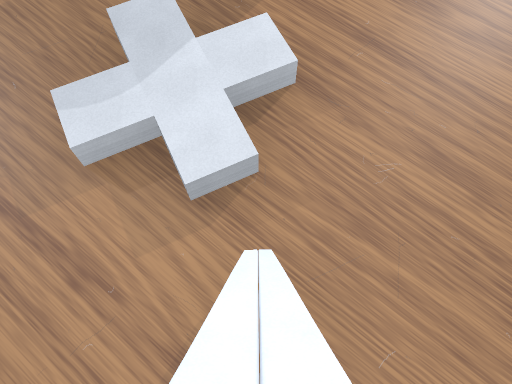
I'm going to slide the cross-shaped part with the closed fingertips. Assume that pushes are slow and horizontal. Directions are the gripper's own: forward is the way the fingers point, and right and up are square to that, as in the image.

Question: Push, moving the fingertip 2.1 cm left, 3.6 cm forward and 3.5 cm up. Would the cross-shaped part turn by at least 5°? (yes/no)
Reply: no
